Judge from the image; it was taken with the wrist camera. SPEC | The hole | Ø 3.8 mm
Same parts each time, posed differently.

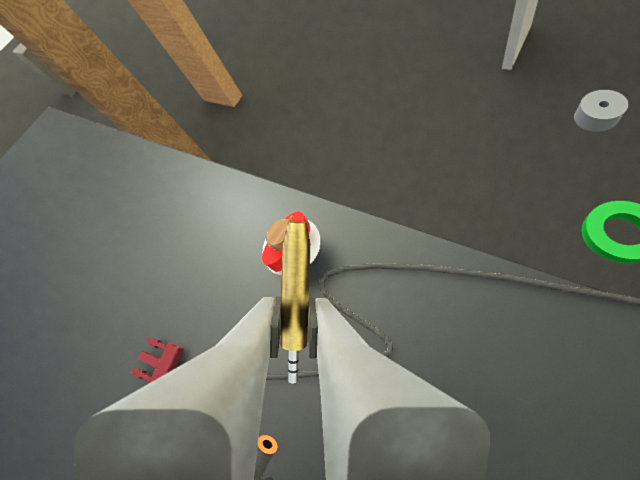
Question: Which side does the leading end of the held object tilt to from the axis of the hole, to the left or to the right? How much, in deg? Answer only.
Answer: 21.4° right
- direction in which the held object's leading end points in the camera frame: [-0.04, 0.98, 0.18]

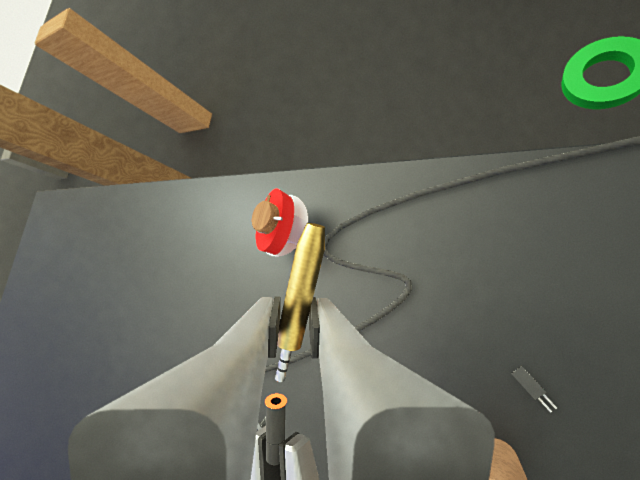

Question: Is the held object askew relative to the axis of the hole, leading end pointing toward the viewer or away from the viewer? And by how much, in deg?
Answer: 1.1° toward

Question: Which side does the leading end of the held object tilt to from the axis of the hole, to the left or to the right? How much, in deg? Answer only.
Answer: 10.9° left
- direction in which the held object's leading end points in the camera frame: [-0.23, 0.96, 0.18]

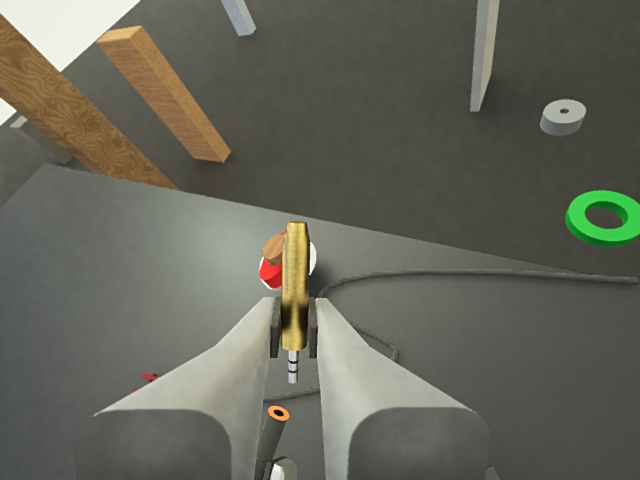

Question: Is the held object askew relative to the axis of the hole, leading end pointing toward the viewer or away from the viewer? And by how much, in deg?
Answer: 10.7° away

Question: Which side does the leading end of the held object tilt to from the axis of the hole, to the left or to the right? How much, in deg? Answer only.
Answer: 16.7° right
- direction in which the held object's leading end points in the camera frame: [-0.04, 0.98, 0.18]

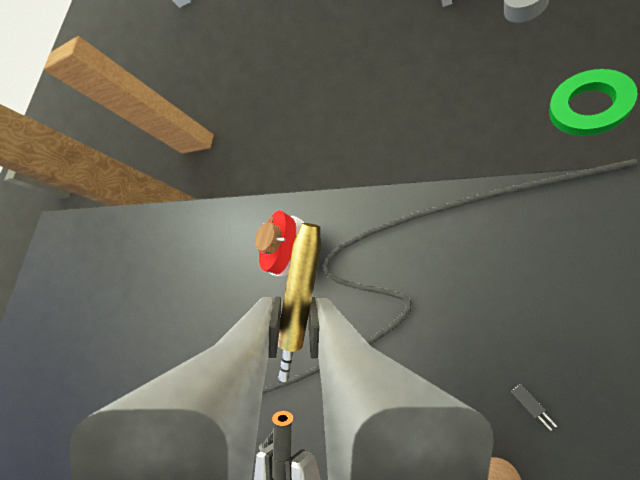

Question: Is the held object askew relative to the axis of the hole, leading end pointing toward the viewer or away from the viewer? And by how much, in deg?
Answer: 3.1° away

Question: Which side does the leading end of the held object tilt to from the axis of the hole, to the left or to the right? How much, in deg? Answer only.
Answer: 7.9° left
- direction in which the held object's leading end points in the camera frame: [-0.18, 0.96, 0.21]

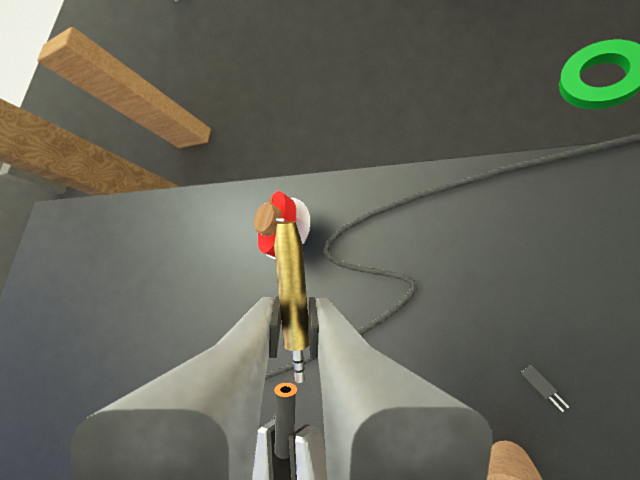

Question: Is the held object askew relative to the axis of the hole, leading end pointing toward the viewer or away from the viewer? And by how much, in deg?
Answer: 0.4° away

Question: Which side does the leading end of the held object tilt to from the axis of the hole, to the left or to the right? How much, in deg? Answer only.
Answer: 6.2° right
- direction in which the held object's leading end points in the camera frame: [0.07, 0.98, 0.19]
